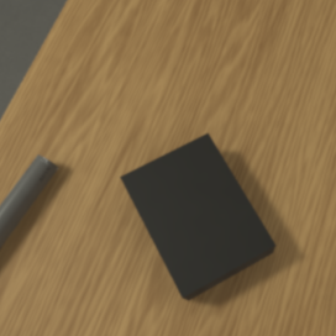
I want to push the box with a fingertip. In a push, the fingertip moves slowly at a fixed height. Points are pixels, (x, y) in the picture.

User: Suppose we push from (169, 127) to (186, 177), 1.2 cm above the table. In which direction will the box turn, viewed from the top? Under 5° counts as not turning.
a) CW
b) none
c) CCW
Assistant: b
